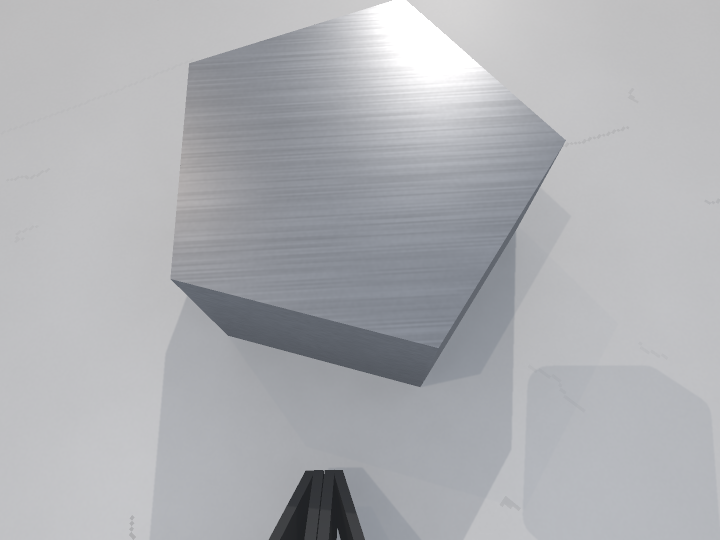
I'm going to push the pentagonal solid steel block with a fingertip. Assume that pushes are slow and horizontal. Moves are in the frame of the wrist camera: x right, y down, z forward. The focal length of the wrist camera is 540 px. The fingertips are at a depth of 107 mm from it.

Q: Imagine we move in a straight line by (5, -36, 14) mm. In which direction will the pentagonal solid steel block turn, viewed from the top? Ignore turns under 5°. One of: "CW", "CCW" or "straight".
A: straight
